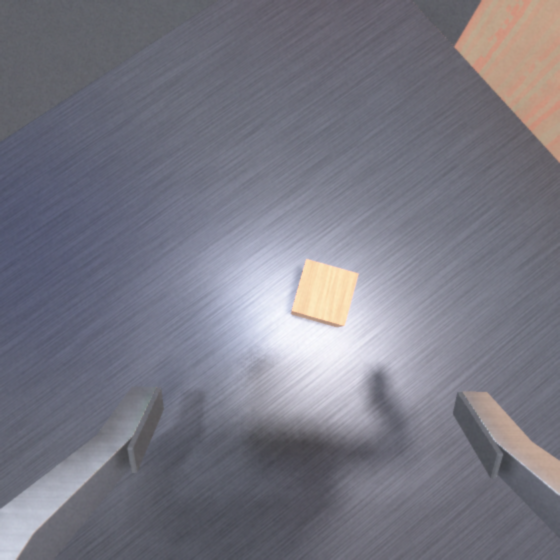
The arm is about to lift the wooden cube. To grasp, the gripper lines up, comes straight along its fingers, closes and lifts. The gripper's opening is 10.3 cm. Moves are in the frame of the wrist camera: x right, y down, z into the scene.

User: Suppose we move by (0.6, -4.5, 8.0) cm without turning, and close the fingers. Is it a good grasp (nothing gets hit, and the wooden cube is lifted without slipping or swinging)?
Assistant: Yes

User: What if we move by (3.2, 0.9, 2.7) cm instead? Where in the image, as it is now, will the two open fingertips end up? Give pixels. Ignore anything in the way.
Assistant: (258, 400) and (503, 404)

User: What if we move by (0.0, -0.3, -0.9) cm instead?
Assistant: (155, 398) and (466, 403)

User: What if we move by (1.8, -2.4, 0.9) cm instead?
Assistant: (218, 326) and (492, 330)

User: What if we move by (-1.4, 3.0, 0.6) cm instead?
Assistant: (129, 474) and (409, 478)
